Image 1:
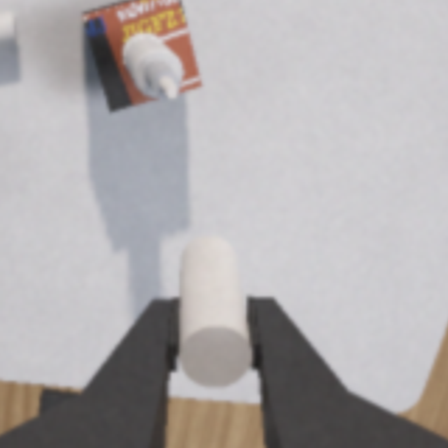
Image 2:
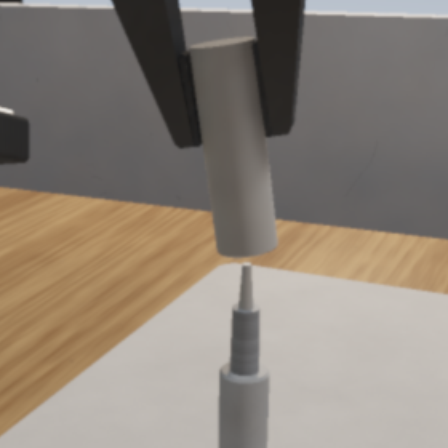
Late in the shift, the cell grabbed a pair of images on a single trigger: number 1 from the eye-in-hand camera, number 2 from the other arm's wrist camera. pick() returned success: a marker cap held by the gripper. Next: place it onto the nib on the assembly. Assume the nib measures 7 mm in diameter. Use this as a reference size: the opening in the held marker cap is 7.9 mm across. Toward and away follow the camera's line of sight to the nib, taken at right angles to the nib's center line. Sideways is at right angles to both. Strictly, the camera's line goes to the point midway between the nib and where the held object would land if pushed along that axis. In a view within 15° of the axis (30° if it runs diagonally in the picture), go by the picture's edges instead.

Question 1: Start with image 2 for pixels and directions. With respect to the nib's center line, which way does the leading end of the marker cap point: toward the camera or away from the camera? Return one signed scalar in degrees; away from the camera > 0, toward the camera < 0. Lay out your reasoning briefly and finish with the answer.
Leading end at [247, 248]
30 mm back along its center line: [227, 86]
If it were straight, that would be at [251, 85]
The difference has a component of 0.5 px away from the camera
At about 0.91 px/mm, that's 0.5 / 0.91 = 0.5 mm
Its tail end leans asin(0.5 / 30) = 1° that way, so its leading end points toward the camera
Answer: -1

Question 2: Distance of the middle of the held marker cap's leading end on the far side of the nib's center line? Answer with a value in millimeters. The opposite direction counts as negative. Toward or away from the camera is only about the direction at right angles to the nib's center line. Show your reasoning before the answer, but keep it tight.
Image 2: leading end at [247, 248], nib at [246, 263]
Image 1: leading end at [208, 261], nib at [171, 93]
Let g be the gap along the axis, d the offset away from image 2's camera, and s the offset to the right in image 2
s ≈ 0.0 mm
In image 2 it looks 2.9 mm out along the axis: 0.94 g + 0.33 d = 2.9
In image 1 it looks 31.6 mm out along the axis: 0.21 g - 0.89 d + 0.4 s = 31.6
Solving: g = 14.4 mm, d = -32.1 mm
Answer: -32.1

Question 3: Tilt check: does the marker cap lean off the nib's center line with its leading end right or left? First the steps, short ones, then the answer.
Leading end at [247, 248]
30 mm back along its center line: [227, 86]
If it were straight, that would be at [251, 85]
The difference has a component of 23.6 px left
At about 5.73 px/mm, that's 23.6 / 5.73 = 4.1 mm
Its tail end leans asin(4.1 / 30) = 8° that way, so its leading end points right
Answer: right
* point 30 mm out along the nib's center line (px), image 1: [194, 124]
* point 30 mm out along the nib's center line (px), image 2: [249, 130]
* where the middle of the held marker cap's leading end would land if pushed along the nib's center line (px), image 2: [245, 319]
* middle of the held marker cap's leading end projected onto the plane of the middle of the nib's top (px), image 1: [197, 236]
